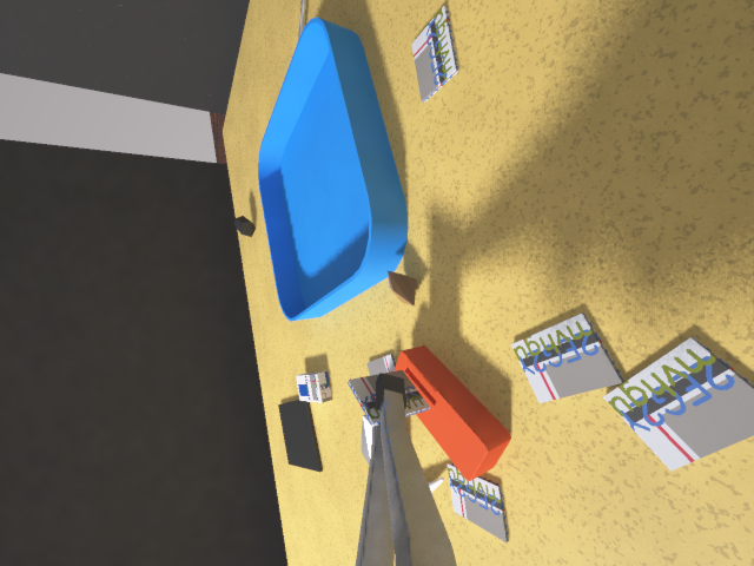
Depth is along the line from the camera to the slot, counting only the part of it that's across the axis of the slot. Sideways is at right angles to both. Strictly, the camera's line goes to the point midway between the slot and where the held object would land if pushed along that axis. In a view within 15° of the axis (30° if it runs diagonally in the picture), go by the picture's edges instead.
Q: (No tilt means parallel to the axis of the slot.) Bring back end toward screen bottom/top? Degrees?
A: Toward screen bottom, 3°
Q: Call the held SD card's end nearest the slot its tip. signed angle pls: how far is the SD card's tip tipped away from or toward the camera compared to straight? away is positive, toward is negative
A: +4°
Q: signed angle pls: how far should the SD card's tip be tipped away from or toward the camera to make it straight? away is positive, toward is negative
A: -4°
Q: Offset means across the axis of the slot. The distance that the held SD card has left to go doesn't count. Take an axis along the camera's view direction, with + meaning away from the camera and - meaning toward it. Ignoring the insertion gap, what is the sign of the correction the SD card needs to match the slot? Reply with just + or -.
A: +
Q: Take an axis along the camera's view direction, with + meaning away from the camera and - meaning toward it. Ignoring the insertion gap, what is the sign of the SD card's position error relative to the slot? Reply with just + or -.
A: -
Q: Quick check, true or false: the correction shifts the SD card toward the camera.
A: False
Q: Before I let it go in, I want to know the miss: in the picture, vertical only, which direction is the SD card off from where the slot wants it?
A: Down
